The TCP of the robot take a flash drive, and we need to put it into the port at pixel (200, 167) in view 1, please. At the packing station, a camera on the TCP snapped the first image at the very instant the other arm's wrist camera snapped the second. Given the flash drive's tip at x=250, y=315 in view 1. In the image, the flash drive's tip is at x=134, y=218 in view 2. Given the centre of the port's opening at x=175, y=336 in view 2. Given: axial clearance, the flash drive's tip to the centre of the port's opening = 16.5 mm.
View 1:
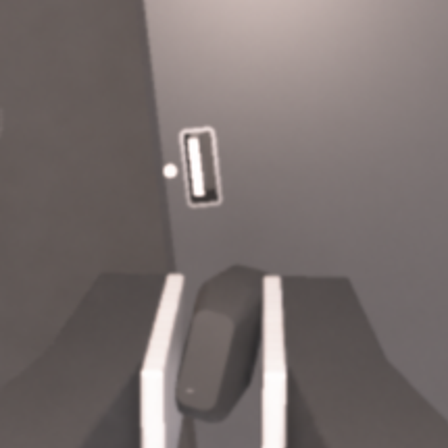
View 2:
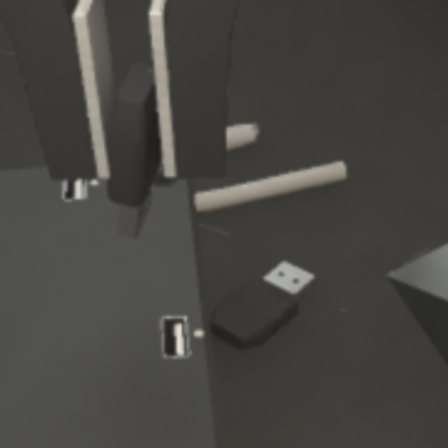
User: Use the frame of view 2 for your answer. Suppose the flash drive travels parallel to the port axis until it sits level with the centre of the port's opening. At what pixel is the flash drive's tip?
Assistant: x=142, y=276

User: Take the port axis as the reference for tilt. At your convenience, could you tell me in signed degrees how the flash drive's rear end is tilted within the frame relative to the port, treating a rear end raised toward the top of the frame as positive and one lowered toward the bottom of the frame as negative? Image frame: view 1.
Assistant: +10°

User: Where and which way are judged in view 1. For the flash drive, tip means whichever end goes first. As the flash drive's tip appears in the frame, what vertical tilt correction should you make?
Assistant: Tip tilted up

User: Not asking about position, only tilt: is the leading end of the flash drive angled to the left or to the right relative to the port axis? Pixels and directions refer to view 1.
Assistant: Right

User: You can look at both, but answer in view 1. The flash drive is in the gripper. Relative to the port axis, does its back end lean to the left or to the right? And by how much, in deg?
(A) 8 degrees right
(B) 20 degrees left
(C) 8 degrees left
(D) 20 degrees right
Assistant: C

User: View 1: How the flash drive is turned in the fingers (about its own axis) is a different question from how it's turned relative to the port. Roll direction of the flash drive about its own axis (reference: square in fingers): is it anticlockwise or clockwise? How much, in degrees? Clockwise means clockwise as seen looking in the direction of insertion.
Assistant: Clockwise, 13 degrees

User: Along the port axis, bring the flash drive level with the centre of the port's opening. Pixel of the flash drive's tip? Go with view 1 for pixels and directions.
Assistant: x=252, y=285

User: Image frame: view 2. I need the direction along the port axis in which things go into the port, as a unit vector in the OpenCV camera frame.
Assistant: [0.02, 0.68, 0.74]

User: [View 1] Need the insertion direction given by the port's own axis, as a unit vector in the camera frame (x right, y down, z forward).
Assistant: [0.03, -0.19, 0.98]

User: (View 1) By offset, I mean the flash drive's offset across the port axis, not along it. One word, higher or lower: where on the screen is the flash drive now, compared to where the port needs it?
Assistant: lower

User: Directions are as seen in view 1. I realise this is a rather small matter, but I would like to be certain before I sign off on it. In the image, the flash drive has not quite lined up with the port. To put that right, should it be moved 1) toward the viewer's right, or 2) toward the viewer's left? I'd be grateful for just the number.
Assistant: 2

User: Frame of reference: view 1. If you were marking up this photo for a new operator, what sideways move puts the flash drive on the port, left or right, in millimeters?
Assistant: Left, 9 mm

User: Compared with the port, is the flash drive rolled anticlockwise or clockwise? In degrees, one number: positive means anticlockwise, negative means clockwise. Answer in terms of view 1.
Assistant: -19

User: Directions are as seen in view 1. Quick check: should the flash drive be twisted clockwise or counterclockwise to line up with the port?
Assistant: counterclockwise

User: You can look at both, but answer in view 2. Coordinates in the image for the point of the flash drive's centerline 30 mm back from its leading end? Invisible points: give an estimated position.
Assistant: x=137, y=106

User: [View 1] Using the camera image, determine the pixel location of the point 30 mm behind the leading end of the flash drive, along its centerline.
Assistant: x=213, y=351

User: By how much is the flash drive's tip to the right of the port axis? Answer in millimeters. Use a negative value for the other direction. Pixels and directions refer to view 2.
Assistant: -6

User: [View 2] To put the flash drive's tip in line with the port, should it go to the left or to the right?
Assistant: Right

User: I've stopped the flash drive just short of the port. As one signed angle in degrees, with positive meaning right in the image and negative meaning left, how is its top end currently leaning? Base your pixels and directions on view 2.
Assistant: 7°

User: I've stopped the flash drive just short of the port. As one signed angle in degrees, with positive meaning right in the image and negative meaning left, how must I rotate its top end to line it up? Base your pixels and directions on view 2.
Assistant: -7°
